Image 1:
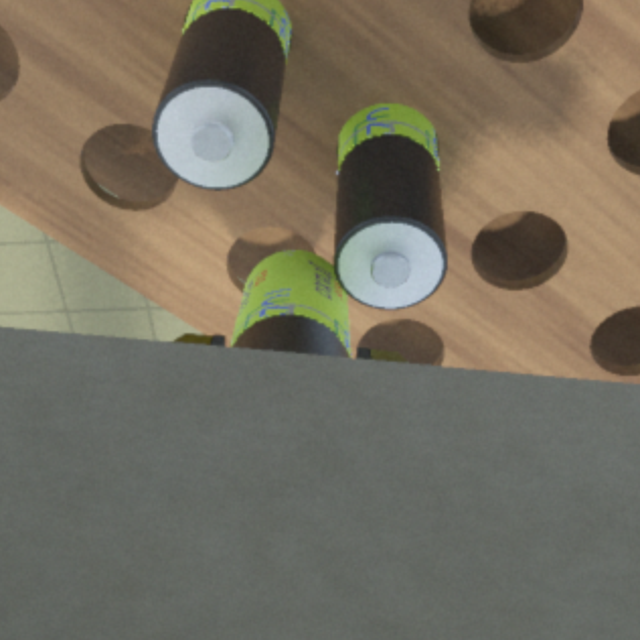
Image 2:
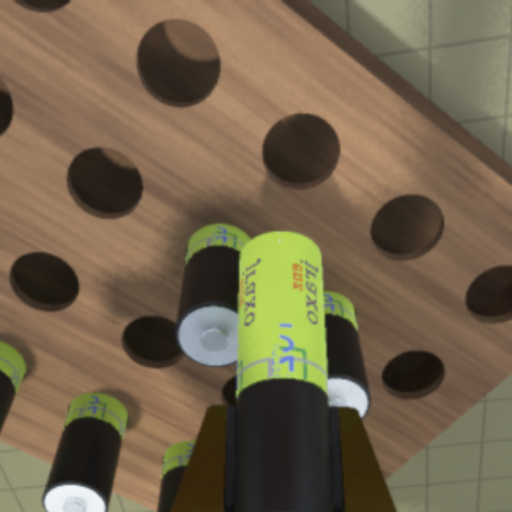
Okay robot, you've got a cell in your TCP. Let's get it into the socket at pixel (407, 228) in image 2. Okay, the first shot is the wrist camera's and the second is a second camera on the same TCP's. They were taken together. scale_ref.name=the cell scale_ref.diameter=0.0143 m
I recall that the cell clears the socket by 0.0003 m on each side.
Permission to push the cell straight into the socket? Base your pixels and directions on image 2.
No. Tilt the cell's tail end 6° right and 20° toward the camera, pivoting on its tip. Move the cell 24 mm right and 12 mm away from the camera. Then slide it straight in.
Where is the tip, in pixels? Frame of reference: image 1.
[295, 299]
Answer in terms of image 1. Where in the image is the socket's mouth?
[129, 168]
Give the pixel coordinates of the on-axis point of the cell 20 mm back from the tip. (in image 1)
[290, 348]
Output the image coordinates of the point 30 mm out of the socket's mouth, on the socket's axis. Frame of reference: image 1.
[87, 287]
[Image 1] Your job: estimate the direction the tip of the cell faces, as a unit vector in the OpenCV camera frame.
[0.03, -0.32, 0.95]
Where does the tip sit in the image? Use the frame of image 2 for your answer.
[280, 257]
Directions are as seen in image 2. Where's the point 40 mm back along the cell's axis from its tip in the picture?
[283, 466]
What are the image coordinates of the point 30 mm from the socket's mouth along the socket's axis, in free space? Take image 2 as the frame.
[435, 308]
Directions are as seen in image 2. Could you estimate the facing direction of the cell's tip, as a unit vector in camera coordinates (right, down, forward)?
[0.01, -0.86, 0.52]
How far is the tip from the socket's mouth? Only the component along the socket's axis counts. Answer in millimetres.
22 mm
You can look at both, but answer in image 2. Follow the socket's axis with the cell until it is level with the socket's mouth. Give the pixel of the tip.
[277, 203]
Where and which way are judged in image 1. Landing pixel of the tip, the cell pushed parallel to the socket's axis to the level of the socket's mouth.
[303, 213]
